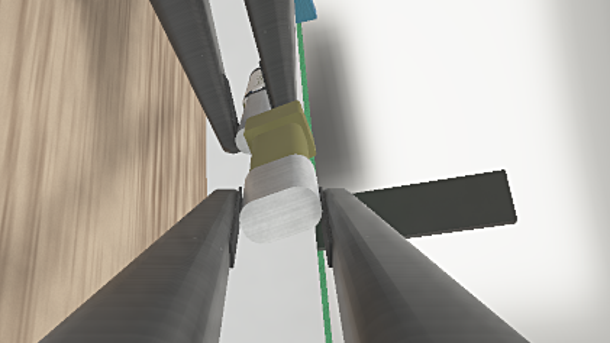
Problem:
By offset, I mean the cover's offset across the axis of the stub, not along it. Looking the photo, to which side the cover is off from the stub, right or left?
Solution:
Right
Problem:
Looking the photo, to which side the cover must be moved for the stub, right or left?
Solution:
Left
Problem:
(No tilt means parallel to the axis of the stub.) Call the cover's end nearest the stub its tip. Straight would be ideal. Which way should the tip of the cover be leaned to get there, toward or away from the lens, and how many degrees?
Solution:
Toward the lens, 2°
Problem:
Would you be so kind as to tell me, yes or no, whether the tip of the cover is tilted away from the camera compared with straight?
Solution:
Yes
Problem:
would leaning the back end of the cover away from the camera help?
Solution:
yes
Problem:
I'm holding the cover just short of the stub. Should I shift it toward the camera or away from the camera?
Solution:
I should shift it away from the camera.
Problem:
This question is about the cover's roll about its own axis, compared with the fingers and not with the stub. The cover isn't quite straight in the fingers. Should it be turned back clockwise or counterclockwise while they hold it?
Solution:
It should be turned back clockwise, 20 degrees.
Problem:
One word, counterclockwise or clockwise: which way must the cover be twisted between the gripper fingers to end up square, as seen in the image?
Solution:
clockwise
